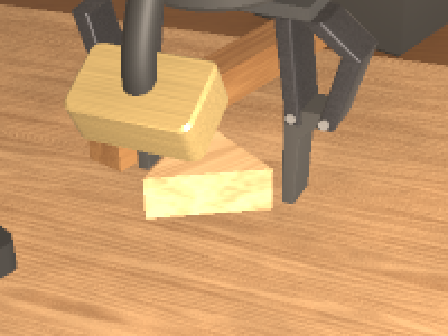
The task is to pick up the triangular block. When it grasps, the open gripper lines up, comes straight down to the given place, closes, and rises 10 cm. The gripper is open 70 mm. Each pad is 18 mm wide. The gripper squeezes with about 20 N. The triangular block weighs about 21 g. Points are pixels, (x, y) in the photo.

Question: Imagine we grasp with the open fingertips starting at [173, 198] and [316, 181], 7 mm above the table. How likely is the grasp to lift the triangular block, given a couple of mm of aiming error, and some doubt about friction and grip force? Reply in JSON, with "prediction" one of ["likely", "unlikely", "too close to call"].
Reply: {"prediction": "unlikely"}
